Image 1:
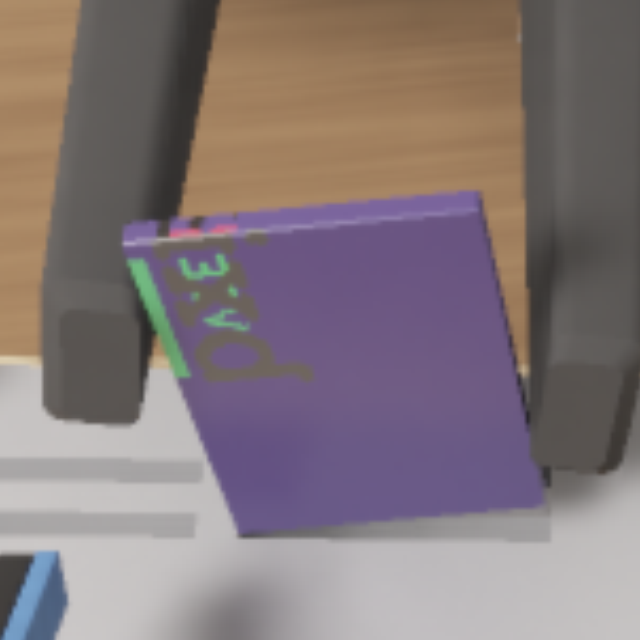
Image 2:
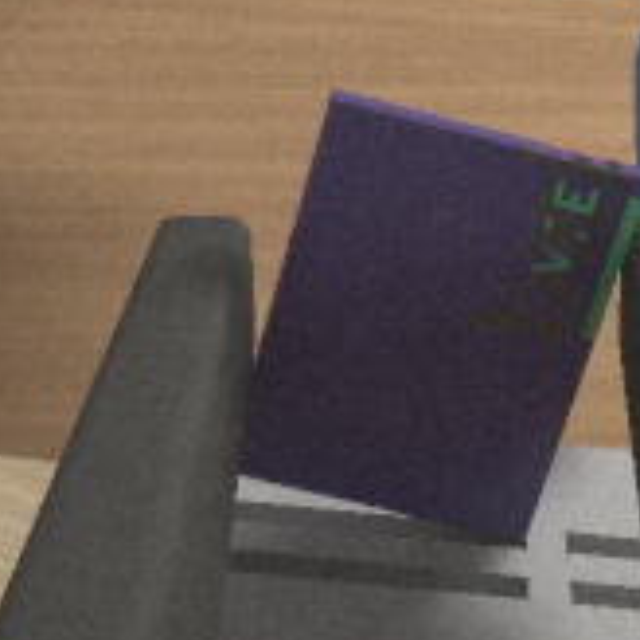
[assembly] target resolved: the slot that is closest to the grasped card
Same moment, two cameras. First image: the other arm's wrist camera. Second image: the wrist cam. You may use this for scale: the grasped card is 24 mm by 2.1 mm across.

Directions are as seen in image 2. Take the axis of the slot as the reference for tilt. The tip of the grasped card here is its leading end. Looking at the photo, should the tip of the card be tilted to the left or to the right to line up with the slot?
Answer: To the right.
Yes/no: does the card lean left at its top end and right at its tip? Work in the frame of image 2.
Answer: no
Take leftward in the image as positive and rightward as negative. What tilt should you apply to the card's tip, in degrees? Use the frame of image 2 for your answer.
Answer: -9°
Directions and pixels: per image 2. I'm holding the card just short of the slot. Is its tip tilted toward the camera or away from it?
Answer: Toward the camera.
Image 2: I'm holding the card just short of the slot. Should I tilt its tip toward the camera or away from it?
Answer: Away from the camera.
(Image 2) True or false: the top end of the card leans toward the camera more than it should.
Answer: False
